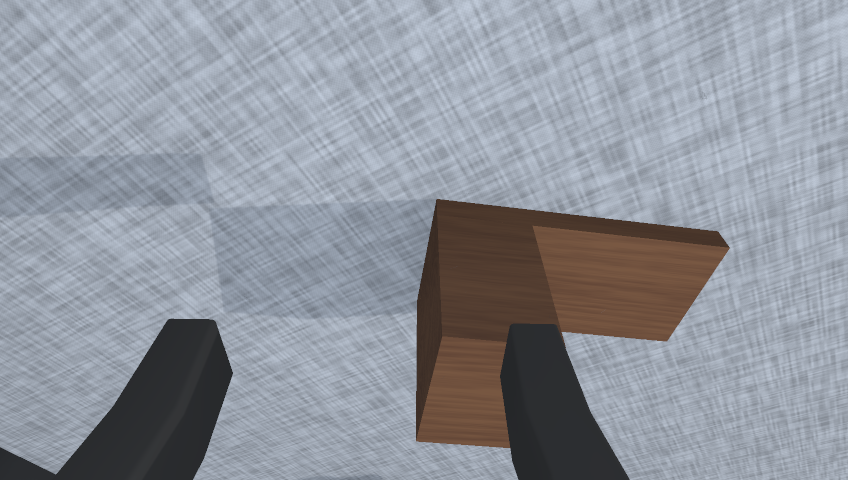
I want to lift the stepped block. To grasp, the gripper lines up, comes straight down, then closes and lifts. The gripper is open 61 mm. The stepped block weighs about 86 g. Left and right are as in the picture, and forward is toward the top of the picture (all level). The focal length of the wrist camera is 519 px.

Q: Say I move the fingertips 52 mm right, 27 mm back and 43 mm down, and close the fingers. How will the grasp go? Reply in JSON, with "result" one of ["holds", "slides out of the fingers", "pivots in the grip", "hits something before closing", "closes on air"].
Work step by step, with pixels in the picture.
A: Open fingertips: [450, 295] and [642, 298]
Their height above the table: 35 mm
Way in: a finger hits the stepped block at [451, 386].
Answer: {"result": "hits something before closing"}

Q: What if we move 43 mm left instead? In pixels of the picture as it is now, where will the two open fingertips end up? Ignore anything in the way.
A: [28, 349] and [310, 353]

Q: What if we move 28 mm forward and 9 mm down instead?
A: [203, 221] and [512, 227]
